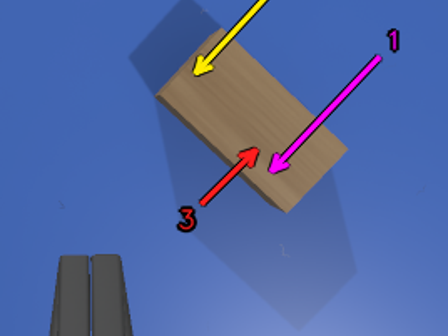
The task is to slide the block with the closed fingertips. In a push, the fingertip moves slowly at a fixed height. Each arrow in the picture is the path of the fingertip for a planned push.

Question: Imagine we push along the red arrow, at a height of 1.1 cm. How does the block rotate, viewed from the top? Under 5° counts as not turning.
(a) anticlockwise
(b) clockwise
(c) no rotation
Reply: a
